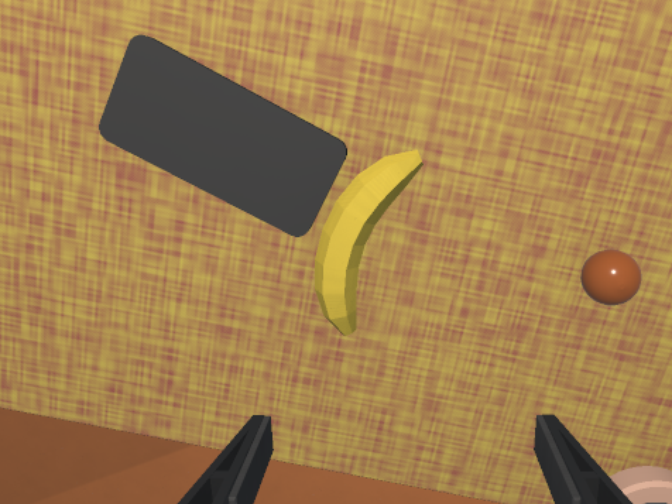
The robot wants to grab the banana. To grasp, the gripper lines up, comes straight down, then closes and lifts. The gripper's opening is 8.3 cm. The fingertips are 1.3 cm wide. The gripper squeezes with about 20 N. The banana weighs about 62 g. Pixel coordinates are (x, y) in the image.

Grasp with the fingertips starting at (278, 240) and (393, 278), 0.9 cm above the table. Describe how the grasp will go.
It's held firmly, and lifts cleanly.
